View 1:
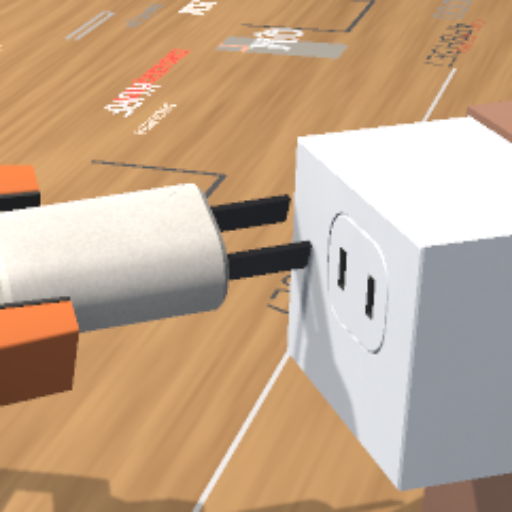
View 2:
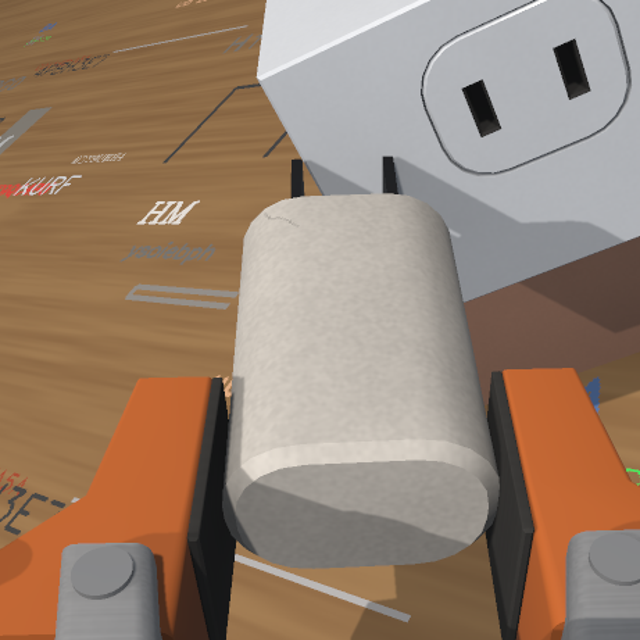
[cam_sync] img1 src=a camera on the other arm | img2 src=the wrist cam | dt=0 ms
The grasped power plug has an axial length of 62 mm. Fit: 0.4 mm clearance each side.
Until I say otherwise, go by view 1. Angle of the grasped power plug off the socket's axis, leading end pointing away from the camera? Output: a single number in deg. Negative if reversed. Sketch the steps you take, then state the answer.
If it were straight, the grasped power plug would be seen about 70° from end-on
It's seen about 70° from end-on
Its tail end leans 70 - 70 = 0°
Answer: 0

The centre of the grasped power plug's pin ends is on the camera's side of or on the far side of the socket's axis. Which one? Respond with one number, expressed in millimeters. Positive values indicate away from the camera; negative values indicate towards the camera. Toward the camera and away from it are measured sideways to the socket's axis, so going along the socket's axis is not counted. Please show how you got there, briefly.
View 1: leading end at (298, 230), socket at (356, 283)
View 2: leading end at (342, 176), socket at (526, 89)
Let g be the gap along the axis, d the offset away from view 1's camera, and s the offset downward in view 1
s ≈ -11.2 mm
In view 1 it looks 9.8 mm out along the axis: 0.92 g + 0.38 d + 0.01 s = 9.8
In view 2 it looks -27.7 mm across the axis (right is positive): -0.91 d + 0.41 s = -27.7
Solving: g = 0.3 mm, d = 25.4 mm
Answer: +25.4

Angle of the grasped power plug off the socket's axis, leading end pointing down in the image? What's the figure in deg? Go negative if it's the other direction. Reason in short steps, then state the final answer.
Leading end at (298, 230)
50 mm back along its center line: (53, 270)
If it were straight, that would be at (52, 263)
The difference has a component of 7.4 px down in the image
At about 5.26 px/mm, that's 7.4 / 5.26 = 1.4 mm
Its tail end leans asin(1.4 / 50) = 2° that way, so its leading end points up in the image
Answer: -2

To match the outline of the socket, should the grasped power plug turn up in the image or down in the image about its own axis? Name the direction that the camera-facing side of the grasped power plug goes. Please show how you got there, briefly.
Across its leading end, its midline runs from (287, 205) to (310, 256)
Matched to the socket, that would run from (285, 217) to (311, 244)
So it's rolled about 24° down in the image
Answer: up

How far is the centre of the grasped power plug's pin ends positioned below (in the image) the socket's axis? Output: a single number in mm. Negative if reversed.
-11.2
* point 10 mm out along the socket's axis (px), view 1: (303, 290)
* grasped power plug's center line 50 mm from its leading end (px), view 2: (357, 428)
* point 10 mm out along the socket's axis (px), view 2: (539, 123)
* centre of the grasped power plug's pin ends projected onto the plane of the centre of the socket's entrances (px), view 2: (342, 175)
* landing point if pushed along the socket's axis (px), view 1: (300, 230)
